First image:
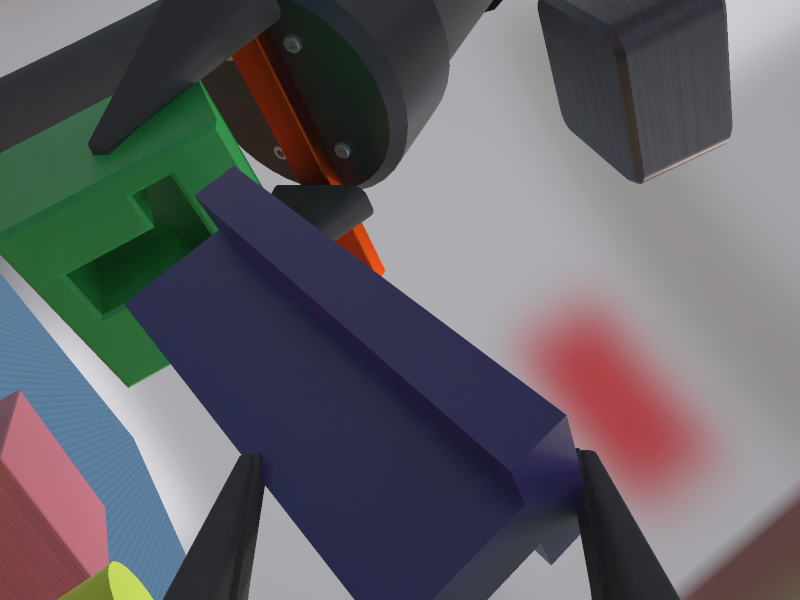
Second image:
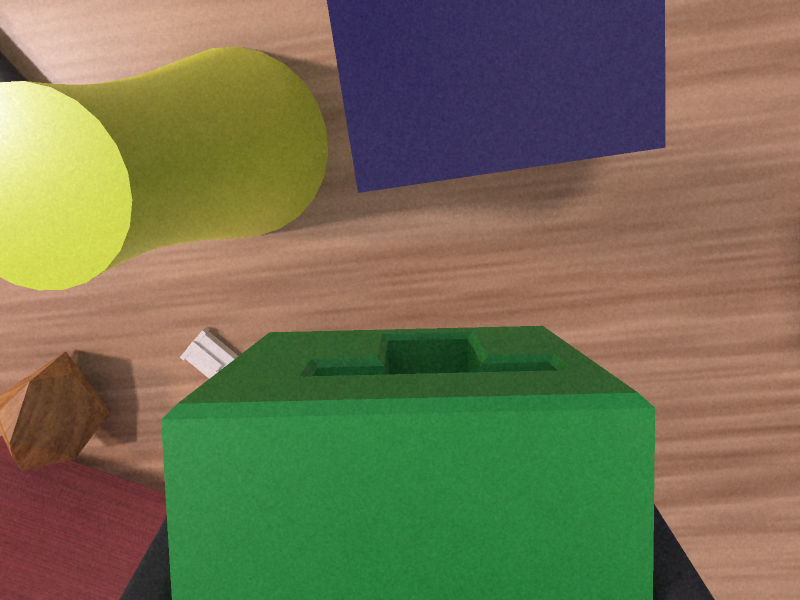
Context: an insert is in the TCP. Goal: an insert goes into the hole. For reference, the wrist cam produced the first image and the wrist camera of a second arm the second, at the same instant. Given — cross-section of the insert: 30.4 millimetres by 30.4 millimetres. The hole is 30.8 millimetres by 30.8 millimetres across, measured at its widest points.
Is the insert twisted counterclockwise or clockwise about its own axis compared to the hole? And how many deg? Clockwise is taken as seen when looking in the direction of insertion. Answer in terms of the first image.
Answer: counterclockwise, 2°

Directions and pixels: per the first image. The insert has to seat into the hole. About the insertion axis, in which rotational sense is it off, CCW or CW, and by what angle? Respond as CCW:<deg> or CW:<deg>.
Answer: CCW:2

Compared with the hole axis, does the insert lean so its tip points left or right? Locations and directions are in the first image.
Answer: left

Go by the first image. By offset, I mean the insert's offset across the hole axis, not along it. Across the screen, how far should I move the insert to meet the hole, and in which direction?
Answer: 11.5 mm to the left

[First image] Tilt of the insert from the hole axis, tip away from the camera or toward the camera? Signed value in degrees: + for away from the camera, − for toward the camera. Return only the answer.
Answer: -1

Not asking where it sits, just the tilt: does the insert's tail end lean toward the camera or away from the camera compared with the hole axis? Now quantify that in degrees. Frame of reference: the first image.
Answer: away, 1°

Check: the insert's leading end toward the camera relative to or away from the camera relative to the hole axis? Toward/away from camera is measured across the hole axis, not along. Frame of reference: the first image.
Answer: toward

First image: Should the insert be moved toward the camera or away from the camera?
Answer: away from the camera

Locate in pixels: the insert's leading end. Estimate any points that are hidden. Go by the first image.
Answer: [208, 272]

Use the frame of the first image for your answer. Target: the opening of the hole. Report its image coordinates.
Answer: [146, 264]

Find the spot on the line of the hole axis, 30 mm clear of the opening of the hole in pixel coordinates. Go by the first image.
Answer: [161, 342]

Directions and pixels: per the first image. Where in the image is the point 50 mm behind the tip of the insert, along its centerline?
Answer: [359, 424]

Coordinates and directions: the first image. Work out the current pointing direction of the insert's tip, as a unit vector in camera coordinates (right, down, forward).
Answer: [-0.62, -0.47, 0.63]

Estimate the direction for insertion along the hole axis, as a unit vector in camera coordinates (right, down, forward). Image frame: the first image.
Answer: [-0.37, -0.54, 0.76]

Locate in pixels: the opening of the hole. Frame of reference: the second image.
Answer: [431, 349]

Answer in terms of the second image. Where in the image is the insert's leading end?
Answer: [486, 146]

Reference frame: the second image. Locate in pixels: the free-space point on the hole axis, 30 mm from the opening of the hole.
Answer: [426, 134]

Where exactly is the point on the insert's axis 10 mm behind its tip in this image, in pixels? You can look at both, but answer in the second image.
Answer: [478, 57]

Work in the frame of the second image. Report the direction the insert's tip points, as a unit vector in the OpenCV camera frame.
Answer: [0.14, 0.92, 0.36]

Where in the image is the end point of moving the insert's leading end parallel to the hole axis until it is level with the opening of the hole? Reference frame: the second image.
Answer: [489, 368]

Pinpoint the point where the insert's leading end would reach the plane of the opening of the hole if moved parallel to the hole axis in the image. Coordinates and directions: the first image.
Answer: [189, 210]
